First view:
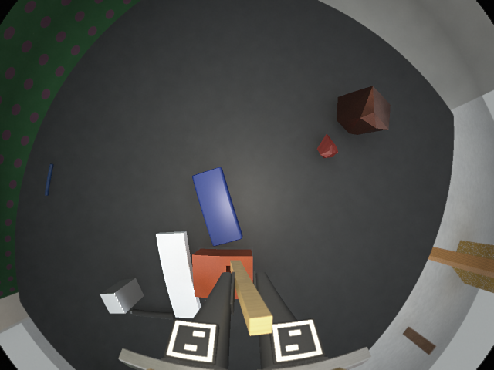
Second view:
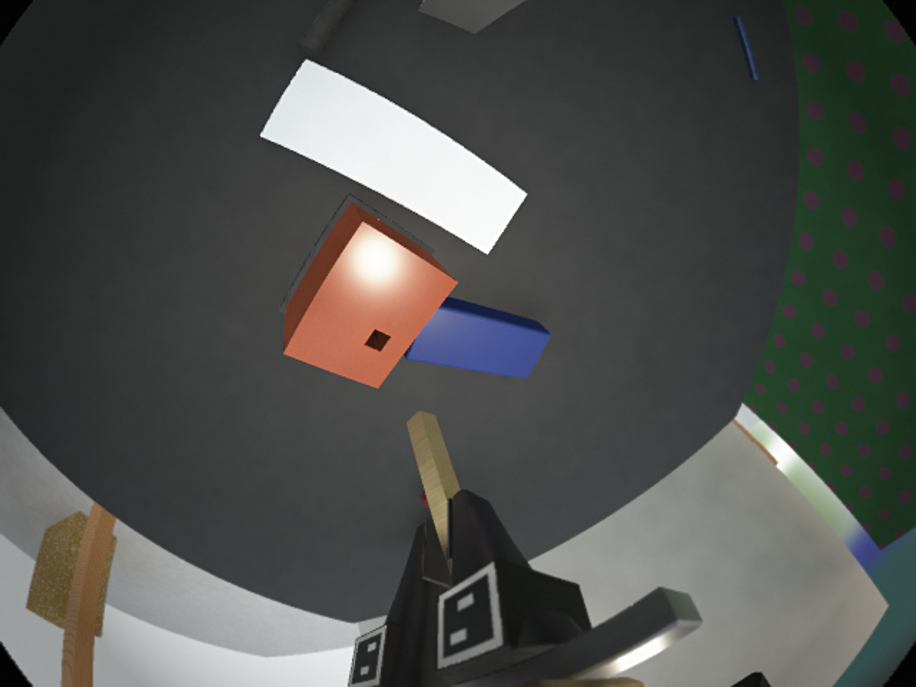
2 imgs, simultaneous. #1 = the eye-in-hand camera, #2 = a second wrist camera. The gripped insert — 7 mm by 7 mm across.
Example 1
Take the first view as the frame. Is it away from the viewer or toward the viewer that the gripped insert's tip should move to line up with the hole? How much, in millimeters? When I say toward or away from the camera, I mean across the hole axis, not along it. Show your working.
The first view: tip at [235, 264], hole at [230, 269]
The second view: tip at [420, 418], hole at [377, 340]
Let g be the gap along the axis, d the offset away from the first view's camera, and s the offset to the right in the first view
s ≈ 2.9 mm
In the first view it looks -4.4 mm out along the axis: 0.3 g + 0.95 d - 0.03 s = -4.4
In the second view it looks 29.0 mm out along the axis: 0.58 g - 0.73 d + 0.36 s = 29.0
Solving: g = 30.4 mm, d = -14.1 mm
Answer: away, 14.1 mm

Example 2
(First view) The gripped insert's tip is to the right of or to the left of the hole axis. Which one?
right

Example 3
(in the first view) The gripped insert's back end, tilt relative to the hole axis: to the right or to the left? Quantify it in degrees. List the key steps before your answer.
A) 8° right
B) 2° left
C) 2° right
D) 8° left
Tip at [235, 264]
50 mm back along its center line: [246, 292]
If it were straight, that would be at [229, 293]
The difference has a component of 16.2 px to the right
At about 2.24 px/mm, that's 16.2 / 2.24 = 7.2 mm
Its back end leans asin(7.2 / 50) = 8° that way, so its tip points to the left
Answer: A
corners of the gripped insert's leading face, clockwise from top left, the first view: [230, 260], [240, 260], [240, 269], [230, 269]
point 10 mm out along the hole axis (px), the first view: [229, 273]
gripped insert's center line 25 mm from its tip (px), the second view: [441, 486]
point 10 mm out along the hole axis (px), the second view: [383, 356]
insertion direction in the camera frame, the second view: [-0.39, -0.55, 0.74]
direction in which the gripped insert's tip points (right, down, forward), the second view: [-0.29, -0.66, 0.69]
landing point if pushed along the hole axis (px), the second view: [397, 364]
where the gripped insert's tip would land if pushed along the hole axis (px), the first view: [236, 255]
